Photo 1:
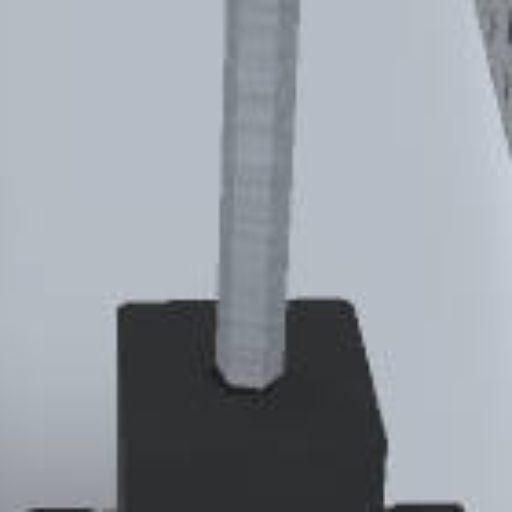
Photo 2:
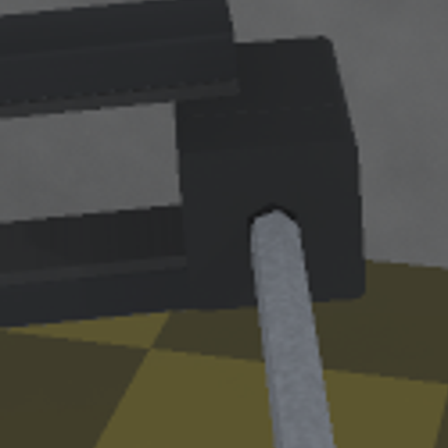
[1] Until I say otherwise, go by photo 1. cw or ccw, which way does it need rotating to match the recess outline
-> ccw
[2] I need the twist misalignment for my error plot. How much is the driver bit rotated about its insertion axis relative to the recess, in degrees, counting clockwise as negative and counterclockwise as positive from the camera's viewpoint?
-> -13°
